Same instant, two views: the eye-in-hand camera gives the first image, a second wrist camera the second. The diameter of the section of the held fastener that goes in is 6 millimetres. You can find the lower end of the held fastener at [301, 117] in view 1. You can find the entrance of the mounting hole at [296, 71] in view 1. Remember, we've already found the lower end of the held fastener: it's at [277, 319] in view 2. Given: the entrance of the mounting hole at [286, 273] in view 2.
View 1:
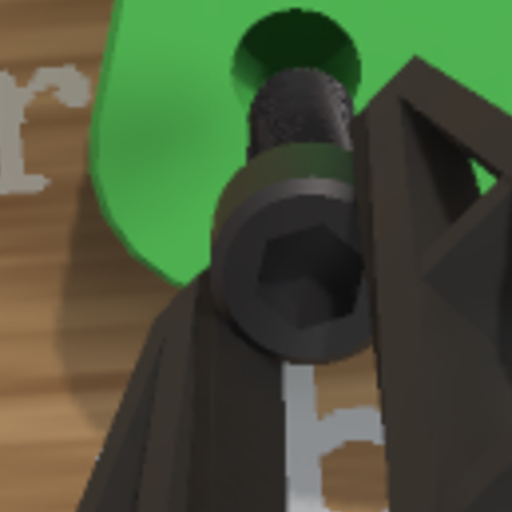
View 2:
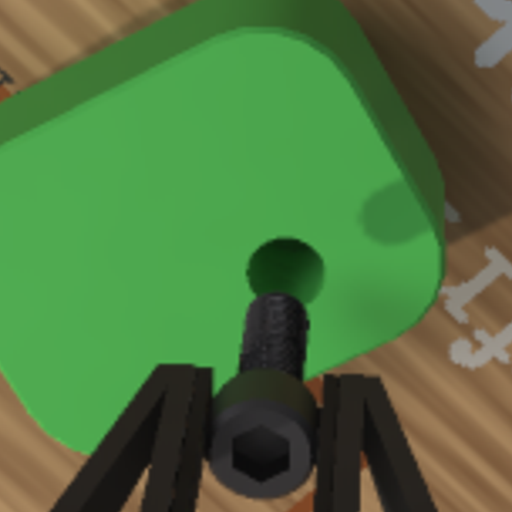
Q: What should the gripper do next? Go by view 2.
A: It's lined up and straight, so push it straight in.
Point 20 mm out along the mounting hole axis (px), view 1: [300, 181]
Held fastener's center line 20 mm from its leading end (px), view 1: [308, 244]
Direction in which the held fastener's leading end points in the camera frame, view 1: [0.02, -0.29, 0.96]
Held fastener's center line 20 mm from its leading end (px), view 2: [264, 427]
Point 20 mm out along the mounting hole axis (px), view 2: [273, 374]
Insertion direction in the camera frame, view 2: [0.06, -0.33, 0.94]
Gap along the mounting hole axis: 9.6 mm
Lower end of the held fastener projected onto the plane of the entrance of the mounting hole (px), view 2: [283, 273]
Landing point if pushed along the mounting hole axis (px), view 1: [299, 68]
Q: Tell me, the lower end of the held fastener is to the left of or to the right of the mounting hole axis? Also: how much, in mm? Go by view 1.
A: Right, 0.2 mm
